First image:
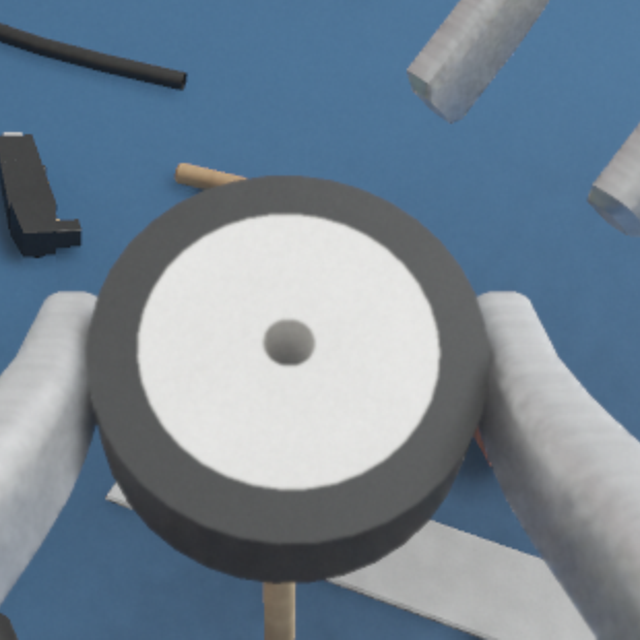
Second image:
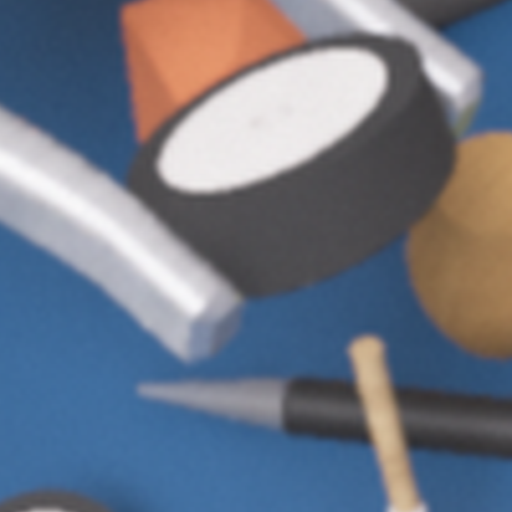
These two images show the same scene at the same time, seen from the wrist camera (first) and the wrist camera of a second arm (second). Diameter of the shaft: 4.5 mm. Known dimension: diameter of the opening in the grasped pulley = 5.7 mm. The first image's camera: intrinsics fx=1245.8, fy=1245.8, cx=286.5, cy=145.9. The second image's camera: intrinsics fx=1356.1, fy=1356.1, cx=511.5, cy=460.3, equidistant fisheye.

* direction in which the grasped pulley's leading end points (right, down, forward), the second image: [0.31, 0.69, 0.65]
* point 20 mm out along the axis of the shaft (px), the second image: (341, 250)
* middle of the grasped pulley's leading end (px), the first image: (284, 397)
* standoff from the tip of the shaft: 28.4 mm
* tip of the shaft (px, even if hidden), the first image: (278, 516)
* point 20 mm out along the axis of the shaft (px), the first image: (277, 423)

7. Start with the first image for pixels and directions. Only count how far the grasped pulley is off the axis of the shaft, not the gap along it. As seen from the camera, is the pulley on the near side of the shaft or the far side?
near

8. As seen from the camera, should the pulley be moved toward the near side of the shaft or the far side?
far

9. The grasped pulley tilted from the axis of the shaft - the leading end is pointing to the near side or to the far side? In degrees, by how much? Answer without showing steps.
14° to the far side

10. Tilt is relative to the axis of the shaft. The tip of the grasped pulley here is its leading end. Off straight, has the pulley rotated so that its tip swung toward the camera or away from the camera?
Away from the camera
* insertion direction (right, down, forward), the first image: [0.00, 0.76, 0.65]
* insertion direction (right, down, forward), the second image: [0.10, 0.63, 0.77]
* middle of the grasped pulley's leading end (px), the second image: (313, 202)
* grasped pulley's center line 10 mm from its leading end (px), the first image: (287, 360)
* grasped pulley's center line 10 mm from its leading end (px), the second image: (284, 142)
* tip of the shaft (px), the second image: (366, 348)
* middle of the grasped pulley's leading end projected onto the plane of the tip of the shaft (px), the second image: (350, 346)
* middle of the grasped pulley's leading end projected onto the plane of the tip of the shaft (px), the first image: (284, 533)

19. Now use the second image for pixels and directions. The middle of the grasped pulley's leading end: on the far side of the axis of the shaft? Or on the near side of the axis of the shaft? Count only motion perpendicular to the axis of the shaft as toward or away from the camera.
far side

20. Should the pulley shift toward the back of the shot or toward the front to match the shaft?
Toward the front
